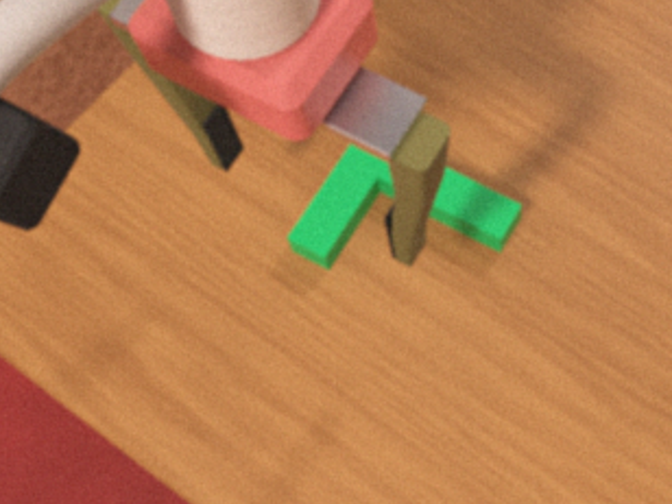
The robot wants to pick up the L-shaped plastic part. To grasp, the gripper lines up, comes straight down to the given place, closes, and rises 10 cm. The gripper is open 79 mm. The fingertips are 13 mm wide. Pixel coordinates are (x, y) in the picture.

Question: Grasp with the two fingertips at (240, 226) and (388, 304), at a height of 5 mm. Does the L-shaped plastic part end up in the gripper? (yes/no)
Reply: yes
